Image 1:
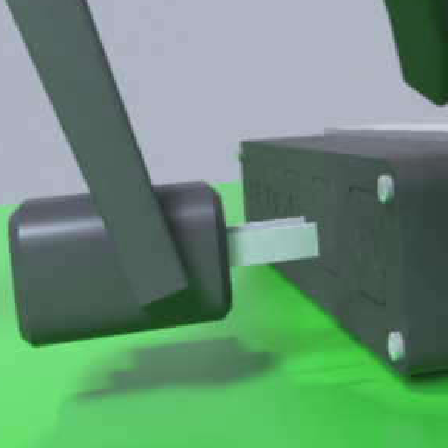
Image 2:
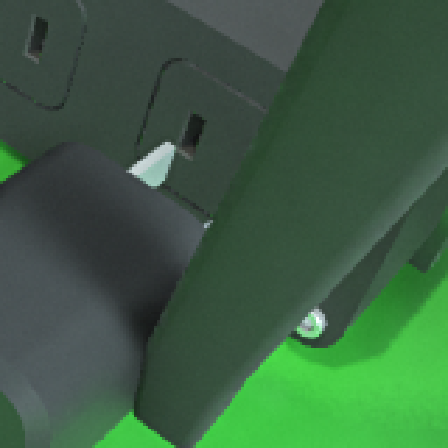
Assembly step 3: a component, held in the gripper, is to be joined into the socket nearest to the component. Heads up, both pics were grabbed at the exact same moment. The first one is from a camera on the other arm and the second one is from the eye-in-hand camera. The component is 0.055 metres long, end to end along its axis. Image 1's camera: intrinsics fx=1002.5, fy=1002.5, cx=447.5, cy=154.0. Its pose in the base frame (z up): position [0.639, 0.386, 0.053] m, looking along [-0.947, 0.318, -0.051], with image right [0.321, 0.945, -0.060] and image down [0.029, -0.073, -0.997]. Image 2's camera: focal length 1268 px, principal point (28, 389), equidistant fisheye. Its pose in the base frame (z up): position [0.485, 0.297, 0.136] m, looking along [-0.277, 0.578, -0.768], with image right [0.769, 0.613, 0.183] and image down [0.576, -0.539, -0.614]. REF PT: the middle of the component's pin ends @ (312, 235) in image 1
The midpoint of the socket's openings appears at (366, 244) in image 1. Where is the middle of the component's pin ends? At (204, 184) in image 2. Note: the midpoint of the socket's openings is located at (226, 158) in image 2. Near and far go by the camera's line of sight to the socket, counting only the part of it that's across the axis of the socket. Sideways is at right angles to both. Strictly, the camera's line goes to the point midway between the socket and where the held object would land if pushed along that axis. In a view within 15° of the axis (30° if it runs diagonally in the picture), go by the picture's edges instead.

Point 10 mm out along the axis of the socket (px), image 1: (318, 249)
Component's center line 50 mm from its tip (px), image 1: (46, 269)
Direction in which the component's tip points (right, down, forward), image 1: [0.95, -0.10, 0.30]
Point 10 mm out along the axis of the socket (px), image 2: (189, 188)
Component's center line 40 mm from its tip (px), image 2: (16, 339)
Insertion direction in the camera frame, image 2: [0.61, -0.54, 0.58]
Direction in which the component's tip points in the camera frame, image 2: [0.63, -0.55, 0.55]
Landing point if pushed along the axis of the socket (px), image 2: (246, 150)
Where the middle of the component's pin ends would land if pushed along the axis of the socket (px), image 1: (367, 230)
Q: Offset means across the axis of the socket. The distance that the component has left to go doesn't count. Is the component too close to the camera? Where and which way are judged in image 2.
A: Yes.
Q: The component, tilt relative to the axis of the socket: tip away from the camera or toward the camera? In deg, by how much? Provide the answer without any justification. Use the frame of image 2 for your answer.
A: Toward, 2°
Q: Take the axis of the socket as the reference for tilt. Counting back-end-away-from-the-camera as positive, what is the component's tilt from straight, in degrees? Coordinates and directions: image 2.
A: 2 degrees
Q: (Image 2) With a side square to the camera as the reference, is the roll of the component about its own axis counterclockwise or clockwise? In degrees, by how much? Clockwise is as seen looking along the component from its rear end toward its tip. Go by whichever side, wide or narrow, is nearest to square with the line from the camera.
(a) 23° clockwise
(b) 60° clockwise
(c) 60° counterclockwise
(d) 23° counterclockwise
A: d
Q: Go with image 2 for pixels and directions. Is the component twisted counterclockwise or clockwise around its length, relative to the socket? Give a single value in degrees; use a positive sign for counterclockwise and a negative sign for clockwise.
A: 0
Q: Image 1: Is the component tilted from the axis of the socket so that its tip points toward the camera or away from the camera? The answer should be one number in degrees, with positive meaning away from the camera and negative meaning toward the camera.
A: -1
